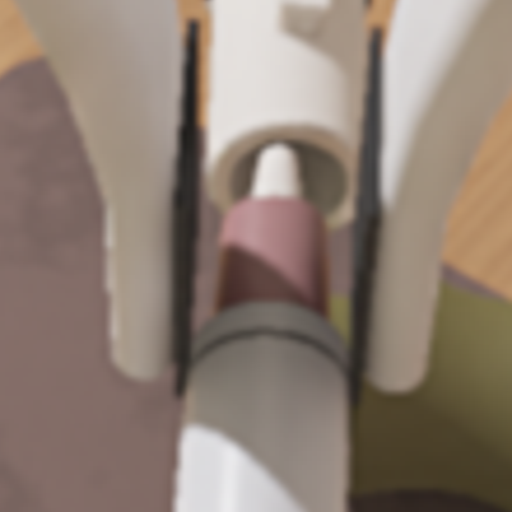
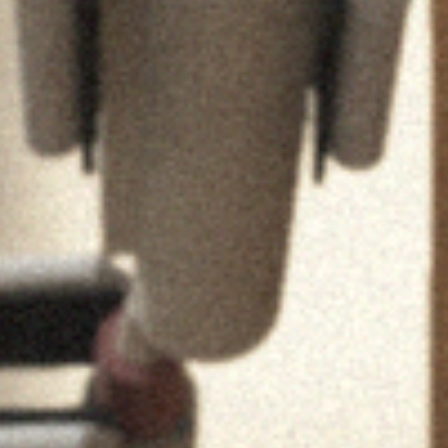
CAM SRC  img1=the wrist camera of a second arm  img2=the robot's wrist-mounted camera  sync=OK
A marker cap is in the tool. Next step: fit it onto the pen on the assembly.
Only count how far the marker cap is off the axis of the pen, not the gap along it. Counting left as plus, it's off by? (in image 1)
-0.7 mm
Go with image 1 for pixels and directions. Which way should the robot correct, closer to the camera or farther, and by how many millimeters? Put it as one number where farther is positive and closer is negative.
-4.7 mm
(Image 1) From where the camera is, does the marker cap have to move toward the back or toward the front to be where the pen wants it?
front
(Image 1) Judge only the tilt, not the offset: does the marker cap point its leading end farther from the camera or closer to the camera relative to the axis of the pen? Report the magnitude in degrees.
closer, 1°
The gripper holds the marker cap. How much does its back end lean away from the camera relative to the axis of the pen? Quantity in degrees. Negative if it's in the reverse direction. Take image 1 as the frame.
1
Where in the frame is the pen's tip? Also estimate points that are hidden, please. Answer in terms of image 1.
[279, 159]
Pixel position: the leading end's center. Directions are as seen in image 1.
[289, 184]
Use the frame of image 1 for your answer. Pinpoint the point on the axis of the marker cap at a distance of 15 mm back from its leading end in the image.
[290, 37]
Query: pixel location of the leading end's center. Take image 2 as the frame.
[207, 299]
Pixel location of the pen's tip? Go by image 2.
[141, 304]
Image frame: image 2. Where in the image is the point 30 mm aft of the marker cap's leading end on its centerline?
[226, 62]
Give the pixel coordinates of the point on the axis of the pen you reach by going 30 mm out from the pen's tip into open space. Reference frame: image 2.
[142, 82]
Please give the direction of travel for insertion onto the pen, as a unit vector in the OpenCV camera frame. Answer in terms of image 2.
[0.08, 0.54, 0.84]
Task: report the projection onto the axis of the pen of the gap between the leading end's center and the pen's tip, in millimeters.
2.7 mm
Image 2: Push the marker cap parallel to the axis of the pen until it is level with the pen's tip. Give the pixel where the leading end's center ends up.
[206, 316]
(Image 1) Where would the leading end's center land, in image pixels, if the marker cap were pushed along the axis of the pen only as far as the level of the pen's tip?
[287, 213]
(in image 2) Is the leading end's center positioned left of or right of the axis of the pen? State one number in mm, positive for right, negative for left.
4.7
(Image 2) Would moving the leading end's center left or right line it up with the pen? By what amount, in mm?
left, 4.7 mm
